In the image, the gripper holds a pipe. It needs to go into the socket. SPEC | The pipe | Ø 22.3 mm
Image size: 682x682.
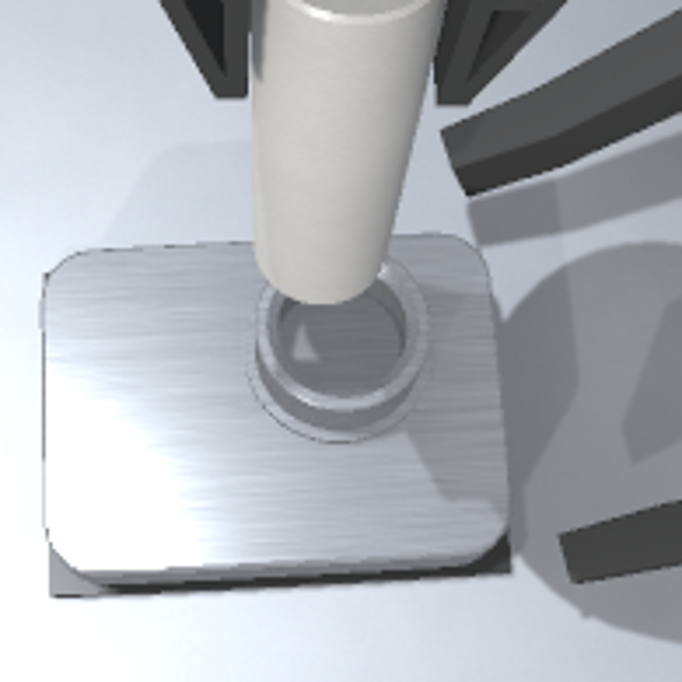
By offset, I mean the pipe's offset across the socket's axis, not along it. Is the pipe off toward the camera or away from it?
away

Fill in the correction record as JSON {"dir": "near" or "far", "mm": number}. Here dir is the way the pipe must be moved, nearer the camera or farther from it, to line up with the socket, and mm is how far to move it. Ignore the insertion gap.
{"dir": "near", "mm": 7.1}

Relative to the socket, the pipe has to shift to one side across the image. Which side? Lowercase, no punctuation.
right

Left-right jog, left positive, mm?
-5.8 mm
